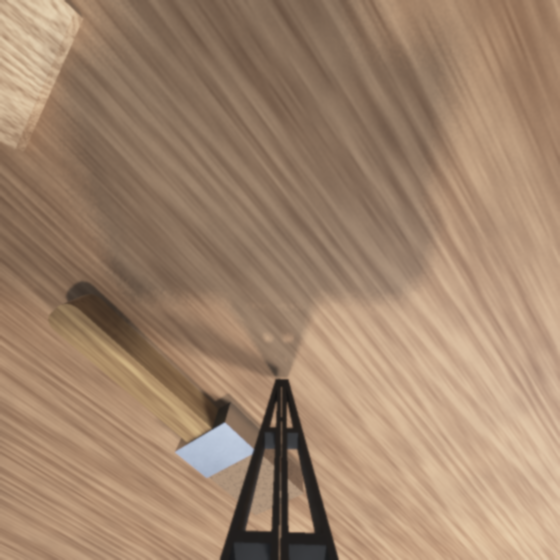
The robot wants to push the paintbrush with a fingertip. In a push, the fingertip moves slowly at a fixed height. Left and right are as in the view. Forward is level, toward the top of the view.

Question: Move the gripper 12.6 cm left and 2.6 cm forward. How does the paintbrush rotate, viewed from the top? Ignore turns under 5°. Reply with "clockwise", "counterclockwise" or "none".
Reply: counterclockwise
